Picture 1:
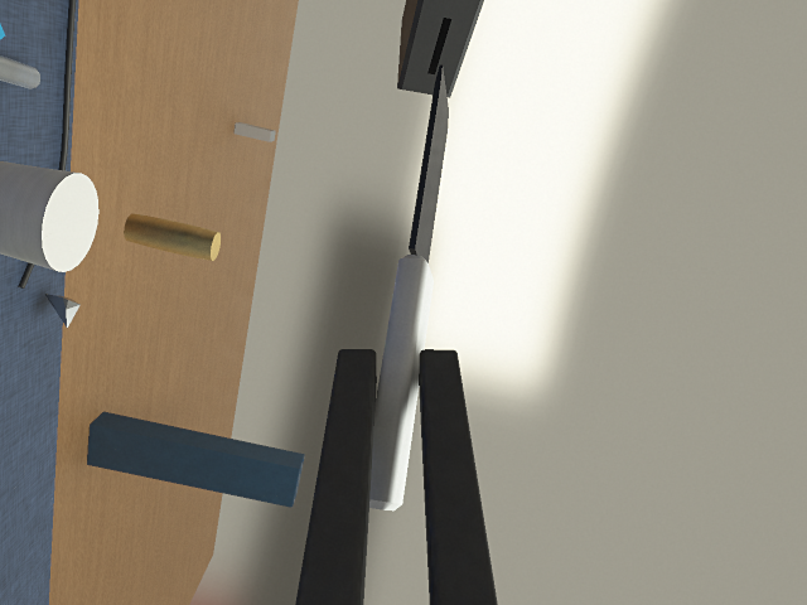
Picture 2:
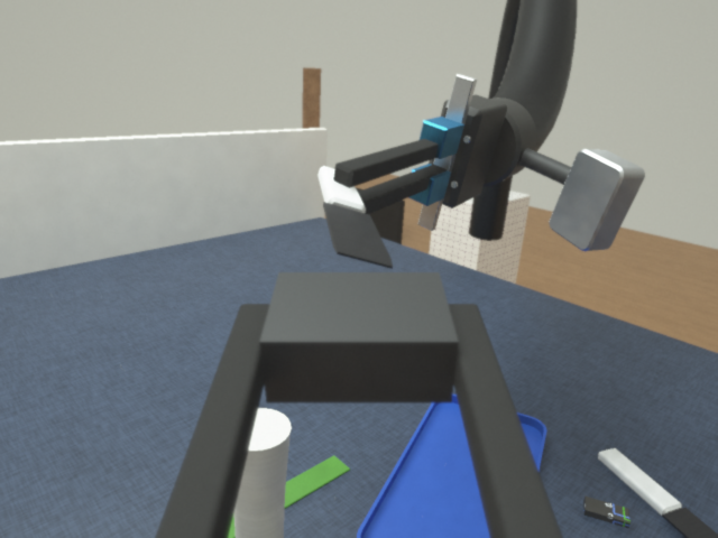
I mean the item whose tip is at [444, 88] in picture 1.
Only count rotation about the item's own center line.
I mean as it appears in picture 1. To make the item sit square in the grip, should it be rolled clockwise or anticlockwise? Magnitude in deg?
Clockwise, 10°
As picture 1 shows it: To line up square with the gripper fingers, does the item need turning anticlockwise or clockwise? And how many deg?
Clockwise, 10°
